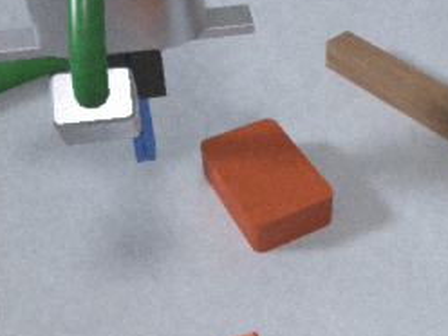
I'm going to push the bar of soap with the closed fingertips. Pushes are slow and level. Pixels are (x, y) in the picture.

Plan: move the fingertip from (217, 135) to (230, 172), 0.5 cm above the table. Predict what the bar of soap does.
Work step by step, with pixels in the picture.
In the picture, it goes mostly down.
The center of mass is at (264, 181). Projected to the push's height, it's at (265, 188).
The push's line passes left of the center of mass.
Pushing down, left of the center of mass, turns it counterclockwise.
Answer: It slides, and turns counterclockwise by about 10° (seen from above).
